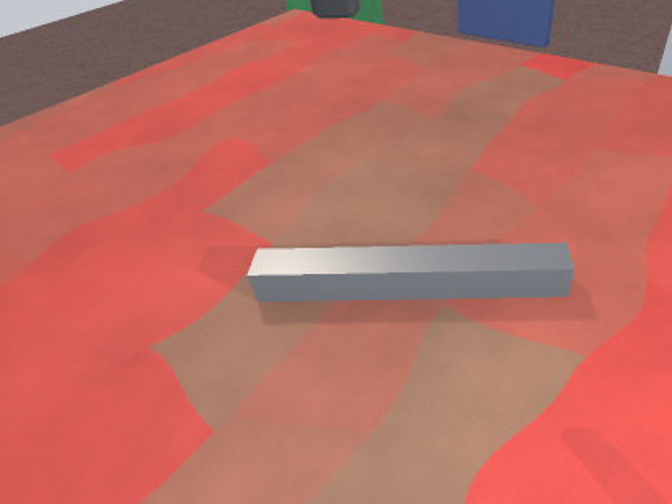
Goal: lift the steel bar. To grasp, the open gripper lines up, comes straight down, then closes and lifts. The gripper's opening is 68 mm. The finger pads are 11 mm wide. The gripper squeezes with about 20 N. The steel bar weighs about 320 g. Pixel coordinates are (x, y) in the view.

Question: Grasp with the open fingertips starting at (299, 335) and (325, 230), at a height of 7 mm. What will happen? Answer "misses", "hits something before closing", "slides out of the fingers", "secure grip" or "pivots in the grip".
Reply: secure grip
